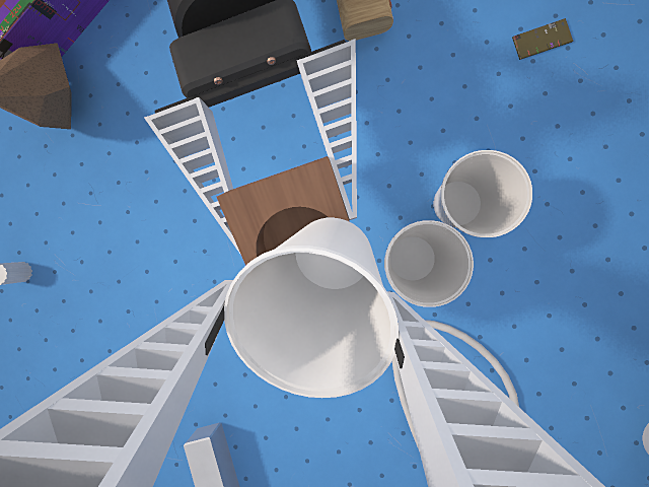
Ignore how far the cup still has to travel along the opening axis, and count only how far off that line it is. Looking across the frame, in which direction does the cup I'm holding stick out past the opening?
To the right.
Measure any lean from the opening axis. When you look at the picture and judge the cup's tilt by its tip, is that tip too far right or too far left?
The tip is too far right.
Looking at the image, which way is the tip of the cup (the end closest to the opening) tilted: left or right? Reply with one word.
right
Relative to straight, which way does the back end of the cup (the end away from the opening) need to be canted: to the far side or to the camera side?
Camera side
